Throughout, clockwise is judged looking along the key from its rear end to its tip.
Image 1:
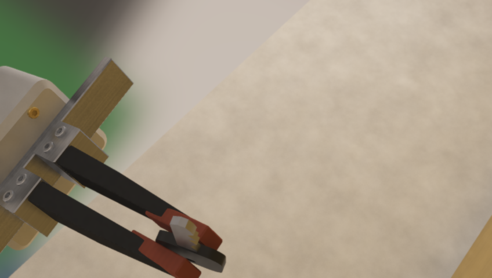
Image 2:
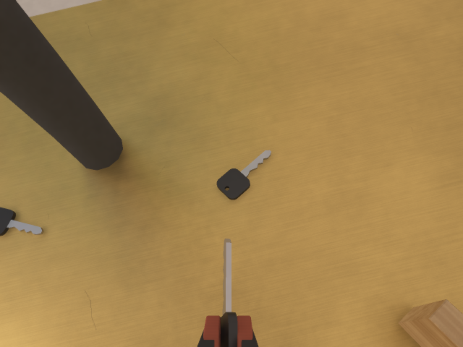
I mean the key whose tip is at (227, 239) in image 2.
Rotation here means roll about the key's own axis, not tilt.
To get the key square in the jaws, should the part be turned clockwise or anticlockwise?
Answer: Anticlockwise

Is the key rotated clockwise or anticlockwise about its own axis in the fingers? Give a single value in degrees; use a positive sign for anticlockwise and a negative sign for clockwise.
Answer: -12
